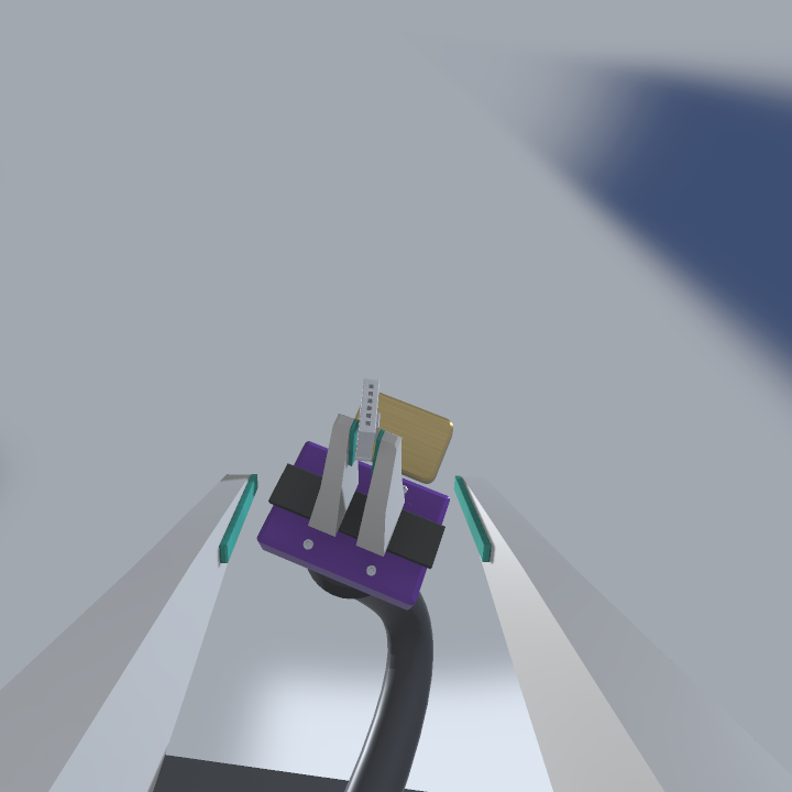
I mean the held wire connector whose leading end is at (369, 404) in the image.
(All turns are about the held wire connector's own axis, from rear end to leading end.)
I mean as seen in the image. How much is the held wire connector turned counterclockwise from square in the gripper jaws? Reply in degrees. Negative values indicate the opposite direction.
18
